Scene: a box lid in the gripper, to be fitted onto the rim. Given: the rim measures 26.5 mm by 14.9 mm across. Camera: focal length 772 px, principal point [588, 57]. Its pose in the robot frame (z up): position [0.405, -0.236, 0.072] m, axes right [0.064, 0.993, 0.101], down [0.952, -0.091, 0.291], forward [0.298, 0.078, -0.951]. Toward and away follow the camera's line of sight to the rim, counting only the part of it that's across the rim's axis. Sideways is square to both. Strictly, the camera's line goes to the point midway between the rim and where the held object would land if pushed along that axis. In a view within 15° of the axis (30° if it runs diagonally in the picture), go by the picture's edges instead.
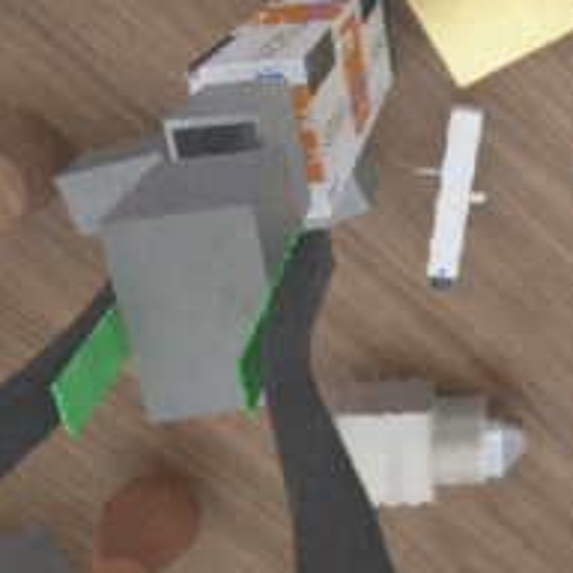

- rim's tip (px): [227, 190]
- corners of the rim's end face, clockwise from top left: [162, 120], [257, 111], [287, 254], [198, 264]
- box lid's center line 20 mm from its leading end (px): [200, 314]
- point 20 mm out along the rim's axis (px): [178, 254]
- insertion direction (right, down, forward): [-0.10, -0.29, 0.95]
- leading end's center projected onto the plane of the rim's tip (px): [256, 218]
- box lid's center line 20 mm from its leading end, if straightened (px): [193, 318]

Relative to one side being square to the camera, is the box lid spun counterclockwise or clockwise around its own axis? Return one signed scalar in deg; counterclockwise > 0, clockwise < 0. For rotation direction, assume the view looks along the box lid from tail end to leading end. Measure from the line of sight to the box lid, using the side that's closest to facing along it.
36

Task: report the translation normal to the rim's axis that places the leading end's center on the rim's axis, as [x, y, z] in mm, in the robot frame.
[-5.7, -3.7, 0.0]

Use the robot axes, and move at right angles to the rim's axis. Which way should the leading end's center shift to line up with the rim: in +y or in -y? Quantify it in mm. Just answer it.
-y, 3.7 mm

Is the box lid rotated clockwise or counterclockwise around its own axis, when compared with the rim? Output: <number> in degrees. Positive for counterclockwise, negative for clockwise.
0

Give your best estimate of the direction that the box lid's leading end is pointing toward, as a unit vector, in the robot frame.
[0.02, -0.05, -1.00]

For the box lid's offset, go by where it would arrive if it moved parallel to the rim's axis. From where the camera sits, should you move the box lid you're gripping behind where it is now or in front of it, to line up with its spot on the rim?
In front

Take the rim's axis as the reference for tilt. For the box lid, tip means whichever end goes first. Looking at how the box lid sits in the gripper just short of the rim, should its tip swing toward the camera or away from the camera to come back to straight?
Its tip should swing 3° toward the camera.

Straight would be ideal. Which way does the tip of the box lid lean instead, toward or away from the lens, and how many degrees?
Away from the lens, 3°
